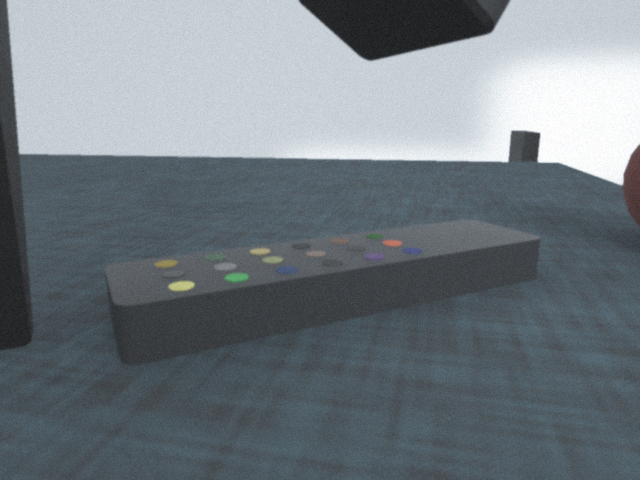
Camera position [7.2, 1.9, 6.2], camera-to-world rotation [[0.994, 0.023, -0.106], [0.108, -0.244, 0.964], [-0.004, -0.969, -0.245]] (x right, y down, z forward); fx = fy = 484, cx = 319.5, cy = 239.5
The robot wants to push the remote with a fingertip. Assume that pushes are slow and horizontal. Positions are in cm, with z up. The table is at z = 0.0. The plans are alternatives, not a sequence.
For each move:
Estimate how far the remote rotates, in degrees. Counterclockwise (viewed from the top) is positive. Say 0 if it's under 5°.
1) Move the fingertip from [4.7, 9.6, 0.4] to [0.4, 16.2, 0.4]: -23
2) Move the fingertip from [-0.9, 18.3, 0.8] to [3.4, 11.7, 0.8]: 37
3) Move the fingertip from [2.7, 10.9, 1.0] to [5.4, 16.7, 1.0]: -9
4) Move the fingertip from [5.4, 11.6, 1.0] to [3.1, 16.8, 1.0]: -18
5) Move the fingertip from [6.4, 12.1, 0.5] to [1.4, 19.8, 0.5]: -41
